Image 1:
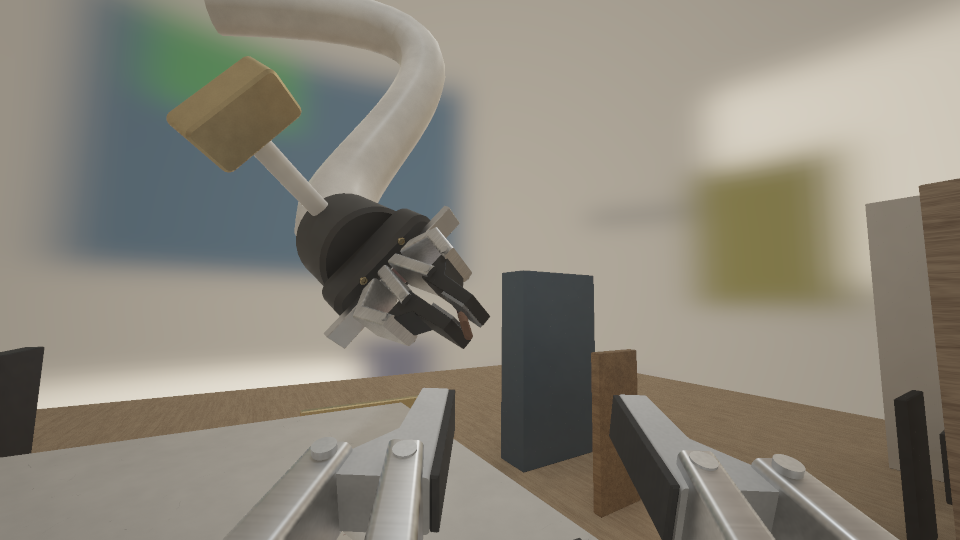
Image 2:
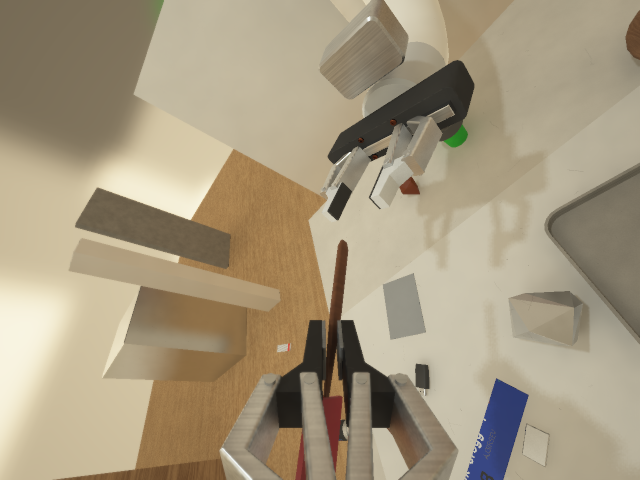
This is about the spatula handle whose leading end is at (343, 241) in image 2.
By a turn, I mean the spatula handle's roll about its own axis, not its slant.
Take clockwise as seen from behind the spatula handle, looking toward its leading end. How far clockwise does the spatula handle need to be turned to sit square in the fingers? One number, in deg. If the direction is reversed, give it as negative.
32
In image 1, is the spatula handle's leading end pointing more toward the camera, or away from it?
Toward
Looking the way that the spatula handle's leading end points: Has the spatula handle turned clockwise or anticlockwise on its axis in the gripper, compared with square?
Anticlockwise
